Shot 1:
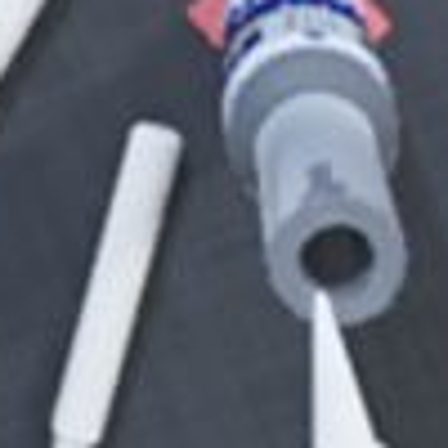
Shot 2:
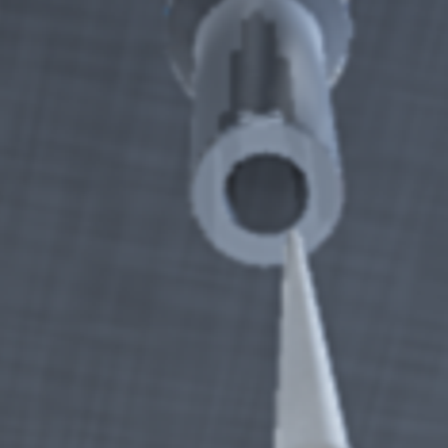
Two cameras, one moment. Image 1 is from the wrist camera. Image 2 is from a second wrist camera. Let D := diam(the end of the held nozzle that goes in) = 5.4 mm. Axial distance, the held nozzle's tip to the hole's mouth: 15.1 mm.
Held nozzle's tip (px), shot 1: x=320, y=299
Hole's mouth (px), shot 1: x=337, y=262
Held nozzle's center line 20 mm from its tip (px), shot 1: x=331, y=367
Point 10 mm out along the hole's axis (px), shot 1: x=342, y=291
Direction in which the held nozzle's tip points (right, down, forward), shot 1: [0.00, -0.27, 0.96]
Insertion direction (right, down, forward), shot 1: [0.00, -0.27, 0.96]
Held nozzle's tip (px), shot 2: x=292, y=235
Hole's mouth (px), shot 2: x=266, y=194
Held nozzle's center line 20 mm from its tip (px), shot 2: x=300, y=327
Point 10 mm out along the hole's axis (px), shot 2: x=268, y=232
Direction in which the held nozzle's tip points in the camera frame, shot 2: [-0.01, -0.50, 0.87]
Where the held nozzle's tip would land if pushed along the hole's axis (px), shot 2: x=288, y=178
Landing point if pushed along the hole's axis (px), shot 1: x=313, y=255
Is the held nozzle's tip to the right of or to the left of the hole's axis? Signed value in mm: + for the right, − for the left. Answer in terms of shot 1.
-2.3
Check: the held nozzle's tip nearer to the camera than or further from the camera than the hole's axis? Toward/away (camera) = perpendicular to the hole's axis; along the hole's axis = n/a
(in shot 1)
Nearer
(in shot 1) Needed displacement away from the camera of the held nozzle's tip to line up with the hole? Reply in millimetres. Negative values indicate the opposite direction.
+1.2
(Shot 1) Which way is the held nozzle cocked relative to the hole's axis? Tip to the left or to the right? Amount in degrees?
0.0°
